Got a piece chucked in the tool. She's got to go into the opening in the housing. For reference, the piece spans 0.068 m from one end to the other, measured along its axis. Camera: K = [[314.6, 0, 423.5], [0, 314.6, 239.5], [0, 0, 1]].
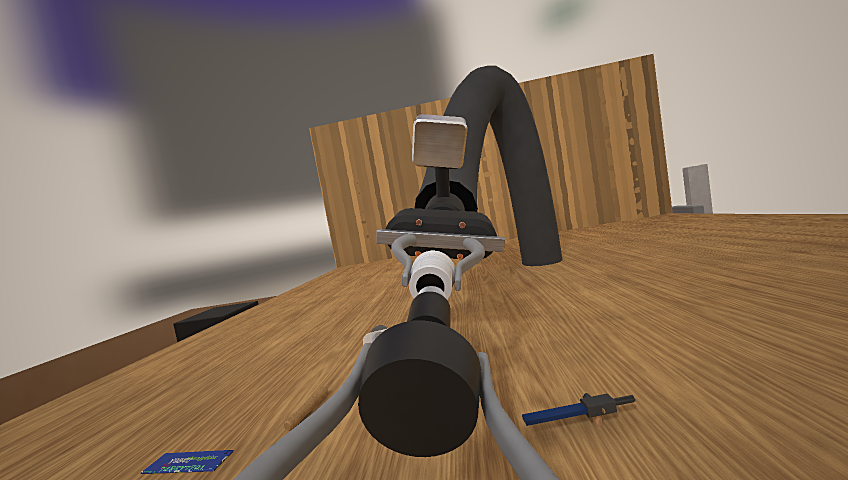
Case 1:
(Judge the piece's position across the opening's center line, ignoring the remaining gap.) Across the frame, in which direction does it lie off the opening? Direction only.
right
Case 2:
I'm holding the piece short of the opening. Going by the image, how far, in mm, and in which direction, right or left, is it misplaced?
1.8 mm, right
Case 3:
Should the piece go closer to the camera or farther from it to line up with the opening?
Closer
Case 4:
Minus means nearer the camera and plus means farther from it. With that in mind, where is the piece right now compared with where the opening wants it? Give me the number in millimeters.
+0.9 mm
